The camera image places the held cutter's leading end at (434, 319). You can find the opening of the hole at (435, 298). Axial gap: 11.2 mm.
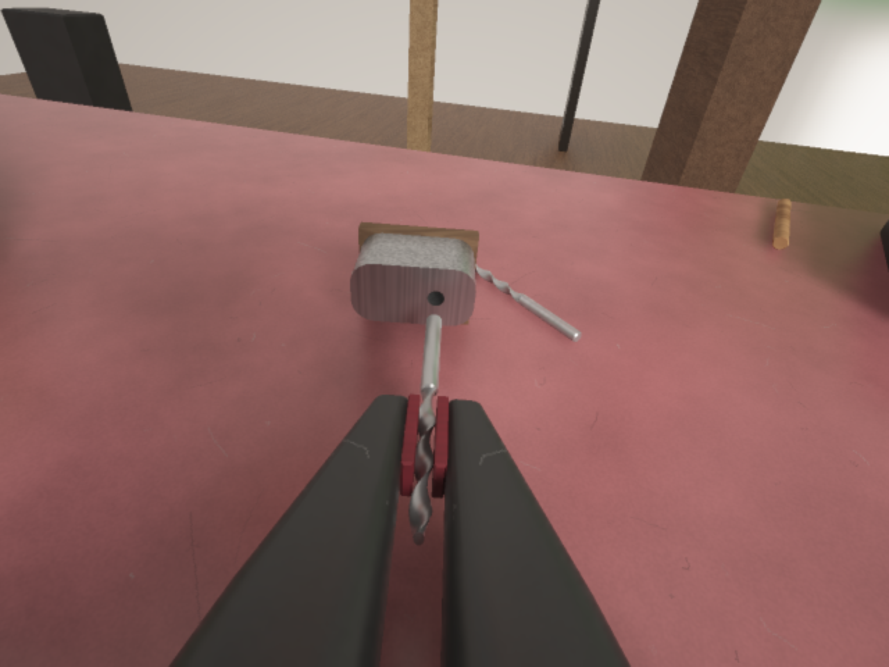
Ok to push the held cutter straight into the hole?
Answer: Yes. It's lined up and straight, so slide it straight in.
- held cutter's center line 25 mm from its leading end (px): (429, 380)
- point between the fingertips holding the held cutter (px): (427, 410)
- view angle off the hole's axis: 32.3°
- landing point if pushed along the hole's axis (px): (435, 298)
